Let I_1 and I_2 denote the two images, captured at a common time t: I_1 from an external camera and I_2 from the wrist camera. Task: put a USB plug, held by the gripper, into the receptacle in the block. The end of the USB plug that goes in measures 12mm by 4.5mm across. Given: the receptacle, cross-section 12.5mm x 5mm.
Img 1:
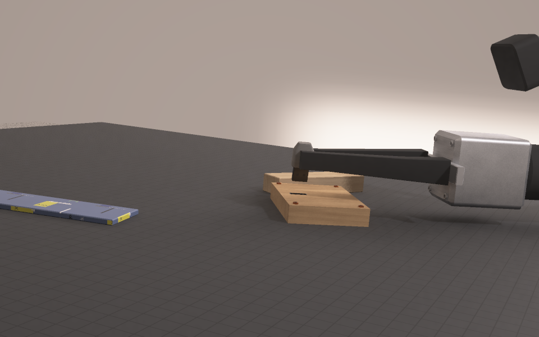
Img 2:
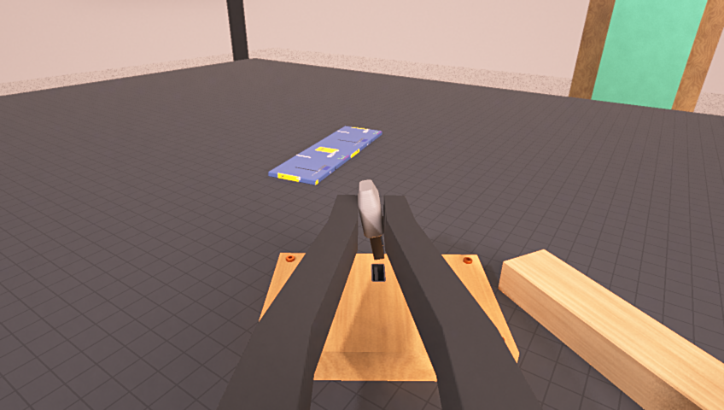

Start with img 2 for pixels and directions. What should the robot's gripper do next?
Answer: Swing the USB plug's tail end 11 deg to the right, pivoting on its tip. Then guide it straight in.
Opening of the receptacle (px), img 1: (298, 193)
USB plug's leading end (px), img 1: (299, 180)
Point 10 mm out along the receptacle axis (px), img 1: (299, 181)
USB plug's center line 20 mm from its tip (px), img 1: (302, 156)
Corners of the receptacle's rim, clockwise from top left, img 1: (289, 192), (305, 193), (306, 194), (290, 194)
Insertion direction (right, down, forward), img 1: [-0.08, 0.99, 0.15]
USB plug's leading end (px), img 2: (378, 251)
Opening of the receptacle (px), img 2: (378, 272)
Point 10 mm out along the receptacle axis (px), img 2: (378, 252)
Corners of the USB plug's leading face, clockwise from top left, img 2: (373, 244), (383, 243), (384, 259), (374, 260)
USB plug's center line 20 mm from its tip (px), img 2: (370, 210)
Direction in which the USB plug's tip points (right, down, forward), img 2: [0.18, 0.87, 0.45]
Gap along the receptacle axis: 11 mm
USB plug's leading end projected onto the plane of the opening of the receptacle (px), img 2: (378, 272)
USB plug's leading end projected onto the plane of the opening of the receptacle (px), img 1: (298, 193)
